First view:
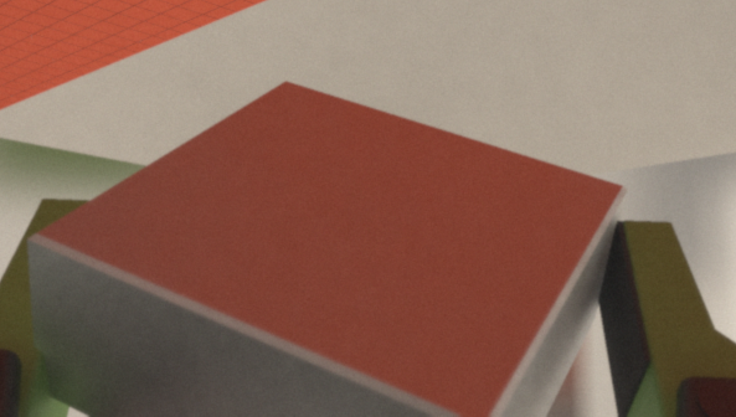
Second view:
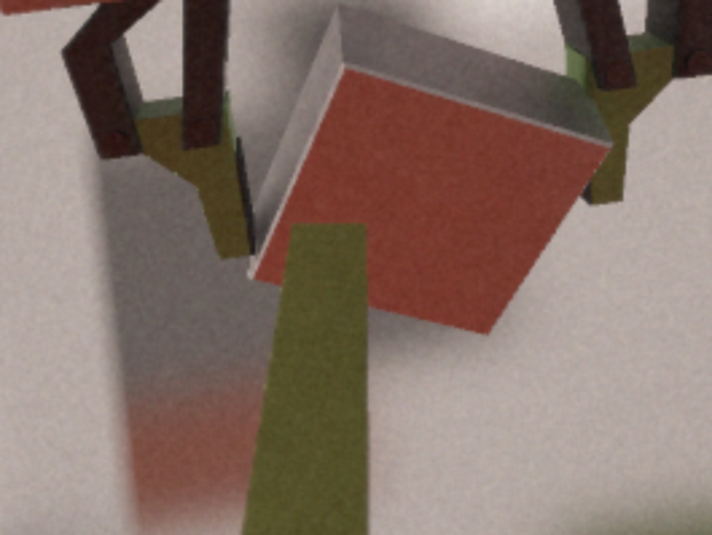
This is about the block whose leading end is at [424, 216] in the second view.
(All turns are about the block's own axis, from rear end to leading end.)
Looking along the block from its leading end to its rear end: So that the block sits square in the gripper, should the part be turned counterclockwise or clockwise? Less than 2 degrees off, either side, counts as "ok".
Counterclockwise
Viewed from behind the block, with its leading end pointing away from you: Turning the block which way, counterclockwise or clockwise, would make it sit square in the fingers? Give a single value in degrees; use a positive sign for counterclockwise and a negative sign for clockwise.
-26.0
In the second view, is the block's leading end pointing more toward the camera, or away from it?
Toward
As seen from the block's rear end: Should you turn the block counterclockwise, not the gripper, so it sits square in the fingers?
No
